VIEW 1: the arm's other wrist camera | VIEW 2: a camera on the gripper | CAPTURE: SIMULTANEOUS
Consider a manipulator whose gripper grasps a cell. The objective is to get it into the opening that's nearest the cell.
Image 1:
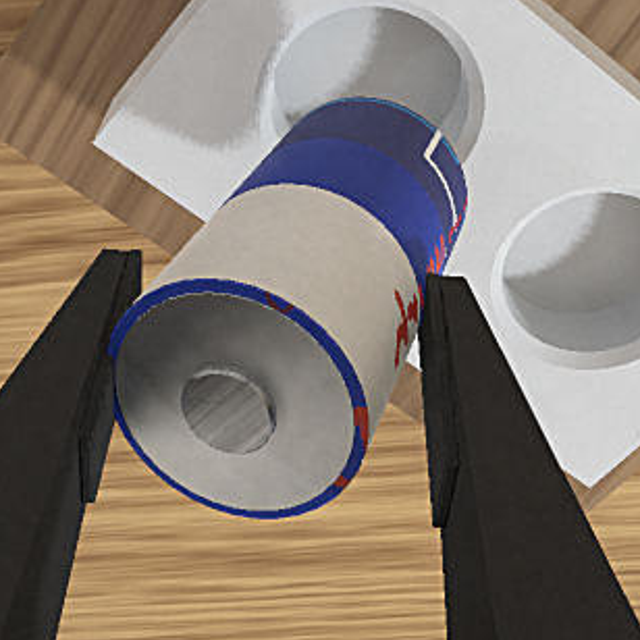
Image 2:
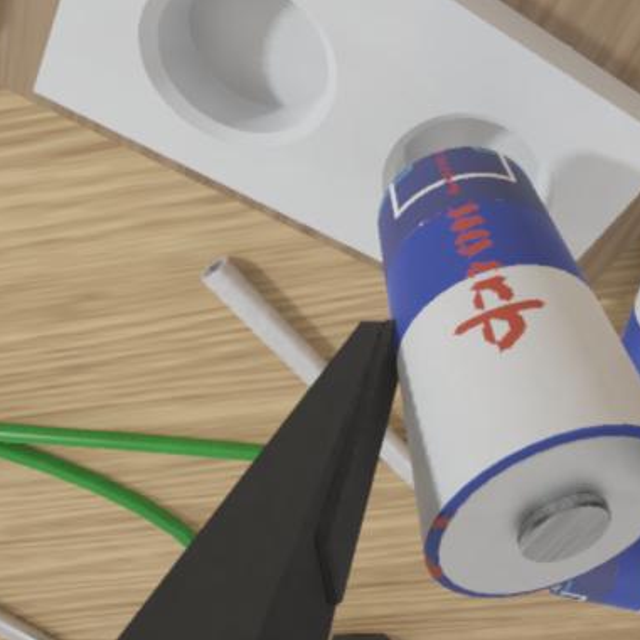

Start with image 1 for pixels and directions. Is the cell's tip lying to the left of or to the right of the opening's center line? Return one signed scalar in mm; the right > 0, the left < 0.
-0.7
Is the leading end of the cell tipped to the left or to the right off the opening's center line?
Right
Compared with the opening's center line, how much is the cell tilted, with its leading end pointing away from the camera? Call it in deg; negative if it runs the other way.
3.7
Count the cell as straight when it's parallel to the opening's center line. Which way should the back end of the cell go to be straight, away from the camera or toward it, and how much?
Away from the camera, 3.7 degrees.
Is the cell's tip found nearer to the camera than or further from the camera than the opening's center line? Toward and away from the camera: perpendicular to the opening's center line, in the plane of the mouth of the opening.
Further
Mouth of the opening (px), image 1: (369, 107)
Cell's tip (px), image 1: (369, 189)
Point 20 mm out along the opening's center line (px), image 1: (373, 169)
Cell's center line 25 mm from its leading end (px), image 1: (312, 278)
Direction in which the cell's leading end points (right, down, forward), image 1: [0.29, -0.37, 0.88]
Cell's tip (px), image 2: (458, 215)
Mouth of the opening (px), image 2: (468, 190)
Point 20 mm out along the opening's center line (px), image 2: (458, 258)
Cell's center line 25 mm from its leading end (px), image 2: (496, 327)
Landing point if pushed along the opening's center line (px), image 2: (466, 166)
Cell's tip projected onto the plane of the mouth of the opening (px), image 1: (366, 141)
